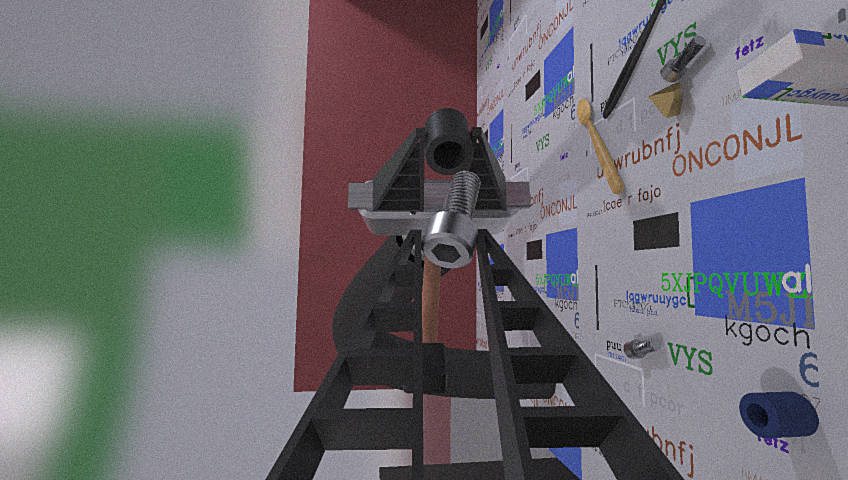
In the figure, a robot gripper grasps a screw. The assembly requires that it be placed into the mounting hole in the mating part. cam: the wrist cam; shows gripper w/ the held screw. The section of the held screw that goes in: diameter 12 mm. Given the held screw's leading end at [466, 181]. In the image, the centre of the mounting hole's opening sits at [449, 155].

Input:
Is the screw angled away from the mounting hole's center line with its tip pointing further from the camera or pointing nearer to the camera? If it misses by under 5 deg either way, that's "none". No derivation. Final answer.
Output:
none

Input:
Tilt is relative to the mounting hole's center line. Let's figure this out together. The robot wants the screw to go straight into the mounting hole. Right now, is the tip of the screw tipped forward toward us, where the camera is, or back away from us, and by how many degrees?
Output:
Forward toward us, 3.0 degrees.

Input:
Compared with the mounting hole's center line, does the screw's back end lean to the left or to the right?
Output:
left

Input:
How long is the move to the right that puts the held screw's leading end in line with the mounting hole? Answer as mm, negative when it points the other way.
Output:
-5.7

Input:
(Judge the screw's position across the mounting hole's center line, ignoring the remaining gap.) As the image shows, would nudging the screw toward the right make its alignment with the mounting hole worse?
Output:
Yes

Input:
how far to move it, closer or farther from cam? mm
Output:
closer, 5.4 mm

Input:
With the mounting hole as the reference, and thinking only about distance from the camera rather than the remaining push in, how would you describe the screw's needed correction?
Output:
Closer to the camera

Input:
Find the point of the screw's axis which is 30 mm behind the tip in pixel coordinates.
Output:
[451, 234]

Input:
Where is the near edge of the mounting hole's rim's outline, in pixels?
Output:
[447, 141]

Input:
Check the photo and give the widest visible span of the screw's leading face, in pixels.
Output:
28 px

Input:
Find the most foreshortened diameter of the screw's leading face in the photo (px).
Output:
22 px

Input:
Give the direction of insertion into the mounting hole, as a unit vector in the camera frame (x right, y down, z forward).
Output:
[-0.01, -0.68, 0.73]

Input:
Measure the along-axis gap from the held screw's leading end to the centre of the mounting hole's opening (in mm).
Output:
12.8 mm

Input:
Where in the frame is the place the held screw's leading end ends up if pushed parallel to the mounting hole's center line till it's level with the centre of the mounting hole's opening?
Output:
[463, 164]

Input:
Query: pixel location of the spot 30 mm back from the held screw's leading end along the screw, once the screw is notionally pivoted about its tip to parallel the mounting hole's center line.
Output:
[473, 230]

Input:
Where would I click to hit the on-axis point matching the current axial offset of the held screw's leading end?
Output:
[451, 172]
